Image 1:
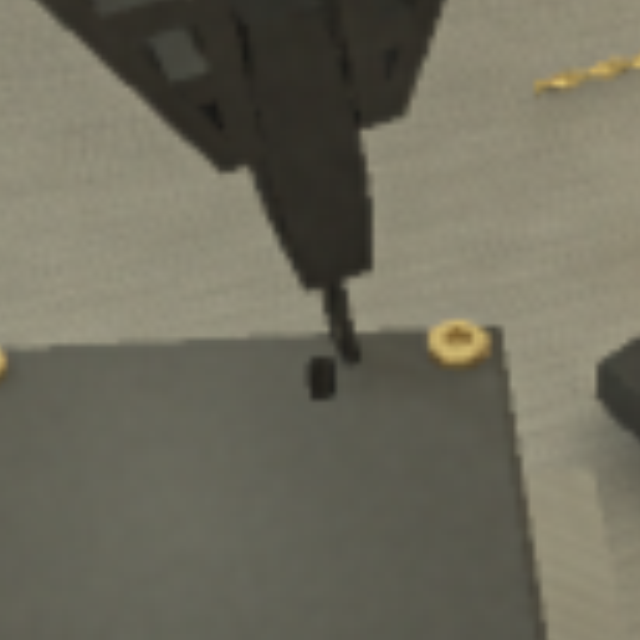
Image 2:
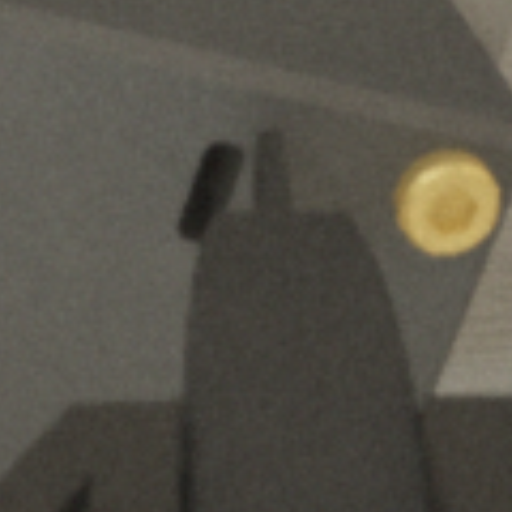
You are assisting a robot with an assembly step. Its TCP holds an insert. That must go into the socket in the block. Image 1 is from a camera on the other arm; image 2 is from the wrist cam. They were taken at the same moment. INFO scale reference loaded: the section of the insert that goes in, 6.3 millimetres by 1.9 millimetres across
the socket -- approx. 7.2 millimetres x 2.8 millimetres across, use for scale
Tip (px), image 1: (345, 348)
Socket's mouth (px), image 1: (321, 377)
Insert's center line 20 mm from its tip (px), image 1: (314, 206)
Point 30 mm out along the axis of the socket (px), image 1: (307, 154)
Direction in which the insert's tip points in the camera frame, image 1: [0.09, 0.78, 0.62]
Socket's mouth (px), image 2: (211, 193)
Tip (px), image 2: (269, 173)
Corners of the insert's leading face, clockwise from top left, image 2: (255, 127), (285, 127), (282, 218), (253, 219)
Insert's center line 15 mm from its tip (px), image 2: (280, 312)
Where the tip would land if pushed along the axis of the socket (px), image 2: (265, 161)
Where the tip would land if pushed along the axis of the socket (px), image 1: (346, 358)
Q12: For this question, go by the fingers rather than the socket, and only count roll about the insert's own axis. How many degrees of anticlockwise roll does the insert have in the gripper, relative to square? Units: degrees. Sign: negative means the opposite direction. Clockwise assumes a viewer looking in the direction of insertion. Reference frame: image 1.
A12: 0.0
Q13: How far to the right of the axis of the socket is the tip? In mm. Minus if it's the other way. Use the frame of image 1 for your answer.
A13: +2.8
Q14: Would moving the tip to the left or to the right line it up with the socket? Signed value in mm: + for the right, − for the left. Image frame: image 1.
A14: -2.8
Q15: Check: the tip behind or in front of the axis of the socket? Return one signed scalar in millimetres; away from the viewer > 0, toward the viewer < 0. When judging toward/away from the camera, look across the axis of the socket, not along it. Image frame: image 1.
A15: +2.9
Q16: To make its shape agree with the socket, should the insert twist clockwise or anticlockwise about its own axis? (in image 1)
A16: Clockwise
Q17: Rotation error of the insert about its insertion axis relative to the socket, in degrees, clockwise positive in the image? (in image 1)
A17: -17.5
